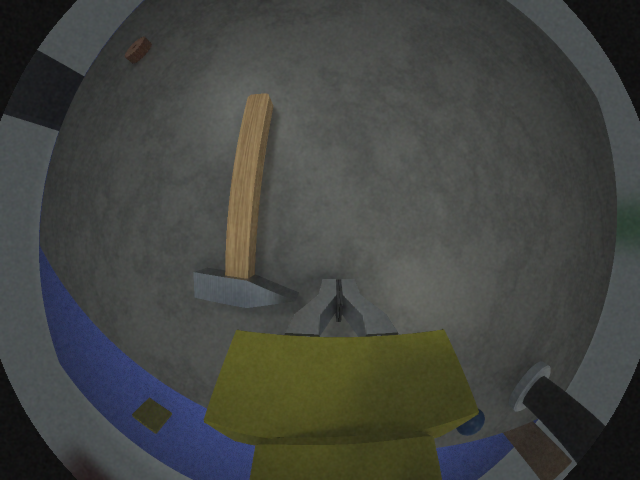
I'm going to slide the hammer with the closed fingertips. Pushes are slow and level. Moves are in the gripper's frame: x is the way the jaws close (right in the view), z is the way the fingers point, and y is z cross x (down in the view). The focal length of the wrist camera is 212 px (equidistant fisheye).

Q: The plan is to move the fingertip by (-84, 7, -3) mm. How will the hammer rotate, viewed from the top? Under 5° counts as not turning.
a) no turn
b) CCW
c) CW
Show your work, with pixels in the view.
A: The push goes from (337, 288) to (229, 293).
In the view, it goes mostly left.
The center of mass is at (236, 277).
The push's line passes below the center of mass.
Pushing left, below the center of mass, turns it clockwise.
Answer: c
